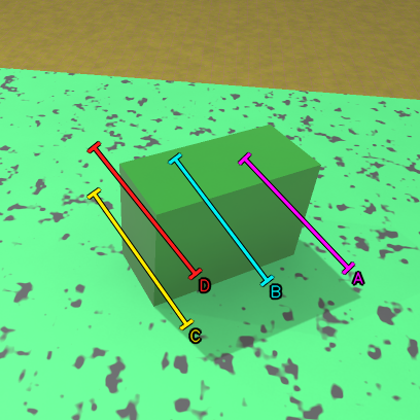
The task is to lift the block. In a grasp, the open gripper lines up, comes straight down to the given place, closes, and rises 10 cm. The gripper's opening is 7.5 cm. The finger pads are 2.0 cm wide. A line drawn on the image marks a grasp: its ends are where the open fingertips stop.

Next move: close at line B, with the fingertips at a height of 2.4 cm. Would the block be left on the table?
No.
